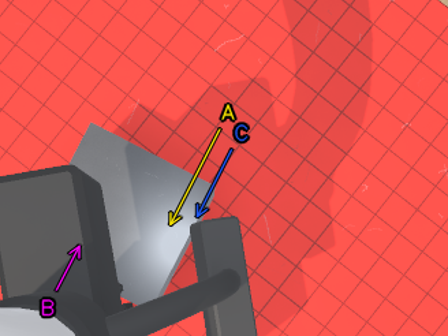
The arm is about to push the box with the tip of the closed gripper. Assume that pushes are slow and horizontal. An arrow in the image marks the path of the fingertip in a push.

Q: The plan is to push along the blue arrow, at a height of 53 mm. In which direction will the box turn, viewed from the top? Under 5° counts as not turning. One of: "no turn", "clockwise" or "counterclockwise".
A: clockwise
